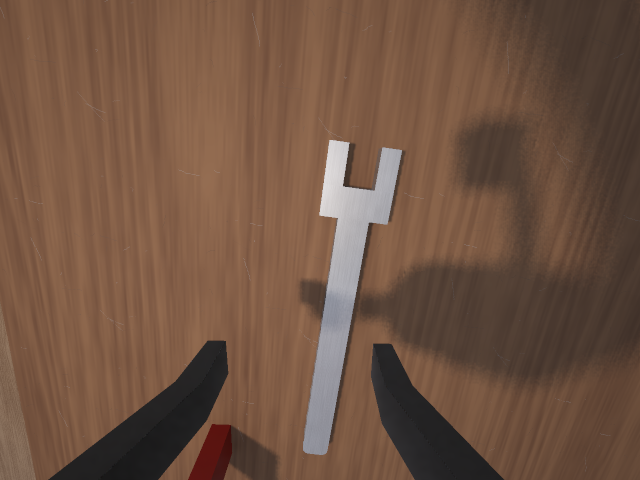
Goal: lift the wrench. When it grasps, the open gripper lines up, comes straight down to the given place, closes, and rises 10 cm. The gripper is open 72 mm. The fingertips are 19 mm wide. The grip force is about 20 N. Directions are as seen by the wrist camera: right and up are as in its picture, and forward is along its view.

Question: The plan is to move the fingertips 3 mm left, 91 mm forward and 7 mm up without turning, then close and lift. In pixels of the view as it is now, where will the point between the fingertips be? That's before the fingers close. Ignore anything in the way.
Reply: (304, 303)

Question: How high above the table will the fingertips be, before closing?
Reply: 8 mm

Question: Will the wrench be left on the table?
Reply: Yes

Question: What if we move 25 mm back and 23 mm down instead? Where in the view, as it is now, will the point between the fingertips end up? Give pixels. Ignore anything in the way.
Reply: (294, 442)

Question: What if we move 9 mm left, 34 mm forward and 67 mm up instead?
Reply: (288, 228)

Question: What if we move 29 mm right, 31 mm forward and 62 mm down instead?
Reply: (350, 438)

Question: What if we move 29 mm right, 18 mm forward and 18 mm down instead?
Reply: (352, 376)

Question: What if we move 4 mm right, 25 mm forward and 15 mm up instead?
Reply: (308, 315)

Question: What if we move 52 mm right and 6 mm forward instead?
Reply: (401, 353)
